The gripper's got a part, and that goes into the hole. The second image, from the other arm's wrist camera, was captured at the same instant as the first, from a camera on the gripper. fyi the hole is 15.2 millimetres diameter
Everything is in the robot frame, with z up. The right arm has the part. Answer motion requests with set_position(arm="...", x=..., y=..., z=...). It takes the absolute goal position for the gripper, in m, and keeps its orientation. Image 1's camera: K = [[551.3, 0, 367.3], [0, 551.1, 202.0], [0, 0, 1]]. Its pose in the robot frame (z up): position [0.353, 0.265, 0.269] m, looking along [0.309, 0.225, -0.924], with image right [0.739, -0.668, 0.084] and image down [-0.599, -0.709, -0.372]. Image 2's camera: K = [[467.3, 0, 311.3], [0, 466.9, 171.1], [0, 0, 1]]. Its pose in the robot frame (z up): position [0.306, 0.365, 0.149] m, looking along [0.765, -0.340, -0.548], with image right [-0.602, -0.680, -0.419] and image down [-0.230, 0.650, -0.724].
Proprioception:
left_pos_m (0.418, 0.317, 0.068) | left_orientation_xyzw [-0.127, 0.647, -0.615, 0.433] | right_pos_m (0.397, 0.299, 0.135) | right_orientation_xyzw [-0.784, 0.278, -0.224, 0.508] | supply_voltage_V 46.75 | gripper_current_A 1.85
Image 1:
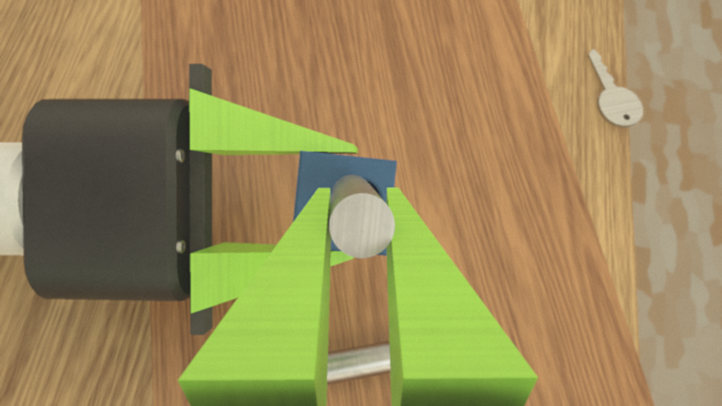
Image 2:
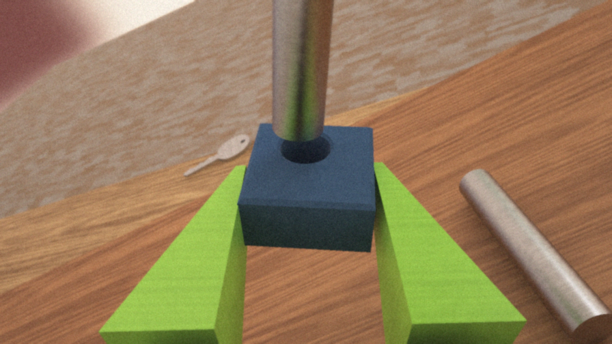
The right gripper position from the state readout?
(0.397, 0.299, 0.135)
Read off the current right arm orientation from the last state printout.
[-0.784, 0.278, -0.224, 0.508]
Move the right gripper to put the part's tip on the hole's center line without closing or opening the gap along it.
set_position(arm="right", x=0.398, y=0.295, z=0.134)
